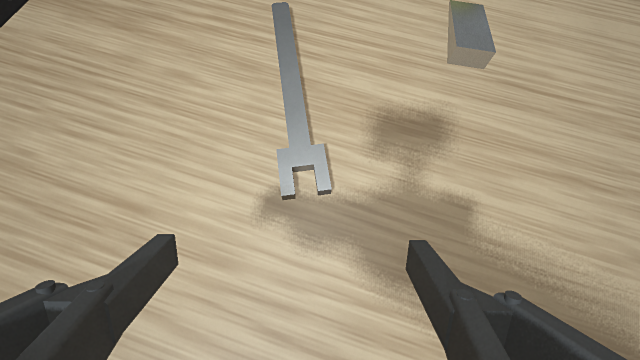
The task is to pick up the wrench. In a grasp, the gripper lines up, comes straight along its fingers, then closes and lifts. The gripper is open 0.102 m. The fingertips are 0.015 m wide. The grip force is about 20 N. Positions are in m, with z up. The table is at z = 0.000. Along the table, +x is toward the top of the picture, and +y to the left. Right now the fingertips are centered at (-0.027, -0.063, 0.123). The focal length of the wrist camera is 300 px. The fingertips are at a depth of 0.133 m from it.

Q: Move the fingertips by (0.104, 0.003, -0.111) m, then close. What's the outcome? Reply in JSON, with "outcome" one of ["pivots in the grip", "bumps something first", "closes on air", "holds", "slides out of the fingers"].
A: {"outcome": "pivots in the grip"}

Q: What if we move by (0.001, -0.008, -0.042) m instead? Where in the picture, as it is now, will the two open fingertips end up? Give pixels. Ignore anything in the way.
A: (222, 261) and (400, 265)

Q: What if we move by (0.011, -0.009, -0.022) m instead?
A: (216, 236) and (409, 241)

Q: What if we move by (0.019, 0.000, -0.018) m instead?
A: (198, 219) and (393, 224)

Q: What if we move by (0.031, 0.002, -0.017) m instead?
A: (196, 197) and (387, 201)

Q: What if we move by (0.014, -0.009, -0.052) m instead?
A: (231, 241) and (395, 245)

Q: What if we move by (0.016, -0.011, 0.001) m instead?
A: (206, 214) and (428, 219)

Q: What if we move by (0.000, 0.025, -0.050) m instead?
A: (169, 264) and (340, 268)

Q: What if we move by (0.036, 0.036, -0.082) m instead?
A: (183, 219) and (321, 223)
